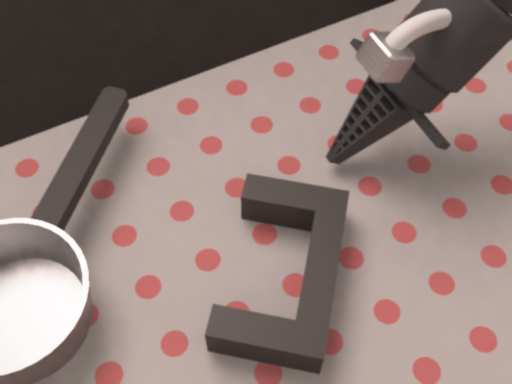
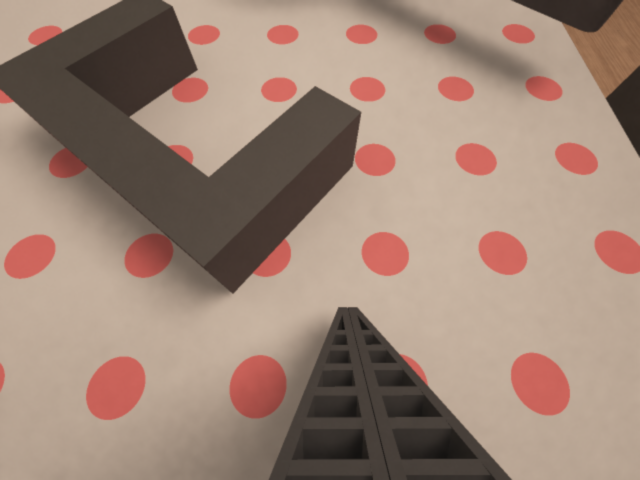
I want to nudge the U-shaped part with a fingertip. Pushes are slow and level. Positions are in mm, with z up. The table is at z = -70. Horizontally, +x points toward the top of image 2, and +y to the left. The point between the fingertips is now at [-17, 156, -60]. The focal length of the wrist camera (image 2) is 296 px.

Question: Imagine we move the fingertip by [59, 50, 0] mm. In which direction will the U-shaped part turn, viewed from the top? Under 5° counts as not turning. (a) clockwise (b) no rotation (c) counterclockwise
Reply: b

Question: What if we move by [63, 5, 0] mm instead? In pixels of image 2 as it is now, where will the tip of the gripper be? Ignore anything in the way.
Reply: [331, 180]

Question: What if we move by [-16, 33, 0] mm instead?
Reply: [251, 374]

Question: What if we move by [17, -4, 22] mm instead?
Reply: [363, 257]

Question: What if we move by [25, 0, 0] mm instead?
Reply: [344, 259]
